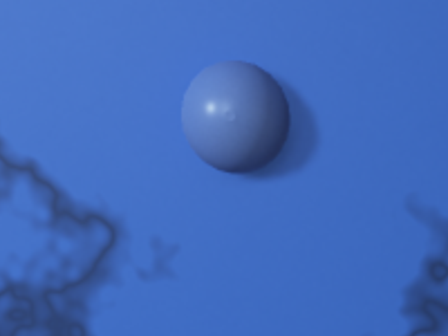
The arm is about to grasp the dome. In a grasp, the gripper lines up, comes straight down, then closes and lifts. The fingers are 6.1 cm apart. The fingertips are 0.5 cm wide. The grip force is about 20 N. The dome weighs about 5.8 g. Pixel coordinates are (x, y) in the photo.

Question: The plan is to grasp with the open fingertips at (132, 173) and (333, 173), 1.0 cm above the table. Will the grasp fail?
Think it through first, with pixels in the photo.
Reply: Way in: clear.
Between the pads: nothing. They close 0.1 cm to the side of it.
Answer: Yes.
